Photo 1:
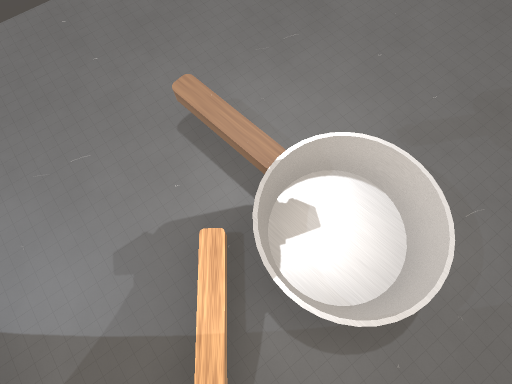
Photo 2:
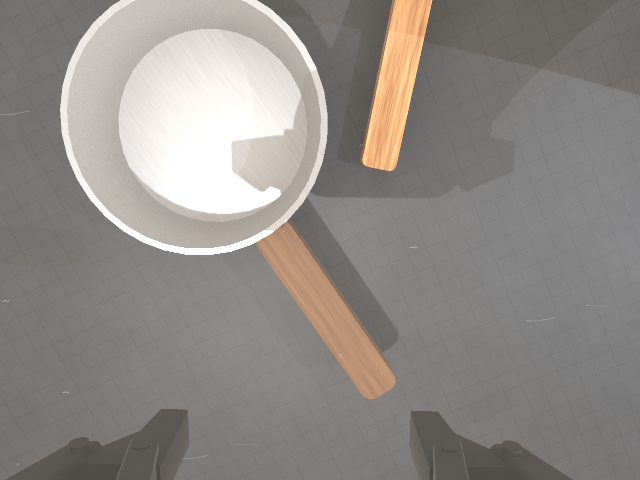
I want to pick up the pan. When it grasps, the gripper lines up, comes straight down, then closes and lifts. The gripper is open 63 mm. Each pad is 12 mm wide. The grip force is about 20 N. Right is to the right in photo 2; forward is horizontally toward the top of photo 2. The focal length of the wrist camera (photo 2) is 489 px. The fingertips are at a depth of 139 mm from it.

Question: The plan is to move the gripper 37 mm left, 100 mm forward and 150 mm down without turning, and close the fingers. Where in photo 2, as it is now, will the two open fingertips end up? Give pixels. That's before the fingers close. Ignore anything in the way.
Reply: [184, 110] and [299, 111]

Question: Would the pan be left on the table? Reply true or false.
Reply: true

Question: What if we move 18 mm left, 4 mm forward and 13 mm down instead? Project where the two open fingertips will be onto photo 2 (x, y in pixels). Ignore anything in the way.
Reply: [139, 393] and [343, 395]
